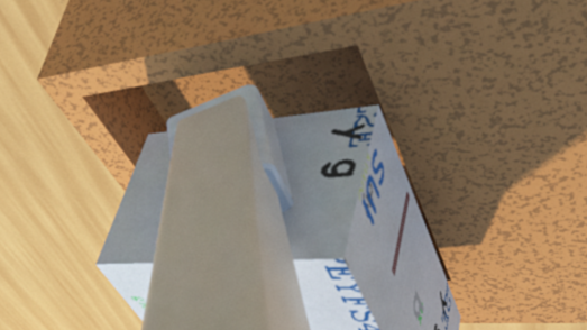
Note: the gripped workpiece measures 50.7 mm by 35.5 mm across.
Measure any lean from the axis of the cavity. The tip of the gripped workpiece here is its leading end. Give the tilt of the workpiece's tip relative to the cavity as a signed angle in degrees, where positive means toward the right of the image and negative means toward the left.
+4°

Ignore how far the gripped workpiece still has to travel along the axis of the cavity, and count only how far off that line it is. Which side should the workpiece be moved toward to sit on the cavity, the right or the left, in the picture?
left

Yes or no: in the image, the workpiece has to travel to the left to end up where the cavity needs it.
Yes

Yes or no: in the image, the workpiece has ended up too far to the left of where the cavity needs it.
No

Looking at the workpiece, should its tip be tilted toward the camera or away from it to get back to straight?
toward

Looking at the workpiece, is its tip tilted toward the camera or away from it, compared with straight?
away

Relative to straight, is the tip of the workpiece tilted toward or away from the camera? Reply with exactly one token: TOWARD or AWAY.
AWAY
